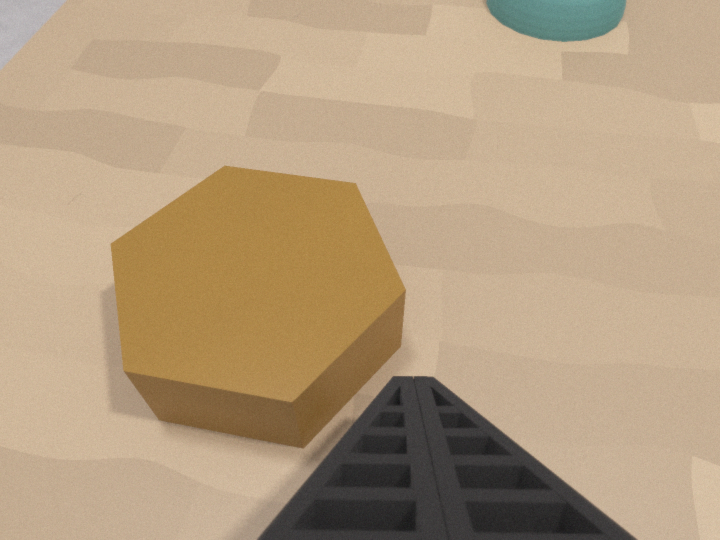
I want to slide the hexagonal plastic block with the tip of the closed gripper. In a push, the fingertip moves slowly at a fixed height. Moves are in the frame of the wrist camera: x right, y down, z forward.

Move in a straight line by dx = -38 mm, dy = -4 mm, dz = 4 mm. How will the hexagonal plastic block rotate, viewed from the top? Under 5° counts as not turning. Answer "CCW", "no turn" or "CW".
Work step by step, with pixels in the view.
The push goes from (412, 403) to (259, 383).
In the view, it goes mostly left.
The center of mass is at (261, 296). Projected to the push's height, it's at (255, 274).
The push's line passes below the center of mass.
Pushing left, below the center of mass, turns it clockwise.
Answer: CW
